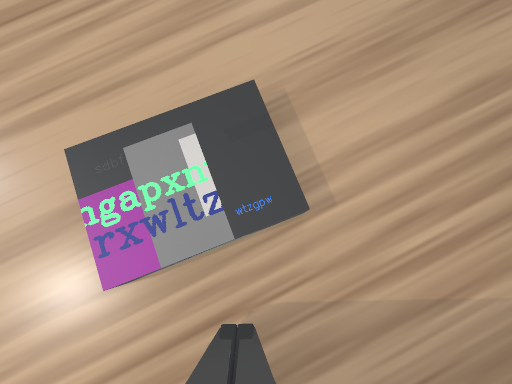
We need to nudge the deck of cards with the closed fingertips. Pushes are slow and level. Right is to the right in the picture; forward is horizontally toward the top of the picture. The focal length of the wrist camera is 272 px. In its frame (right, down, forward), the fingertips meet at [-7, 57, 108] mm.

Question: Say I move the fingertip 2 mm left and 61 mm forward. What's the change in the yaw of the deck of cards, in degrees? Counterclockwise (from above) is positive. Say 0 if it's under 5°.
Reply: 25
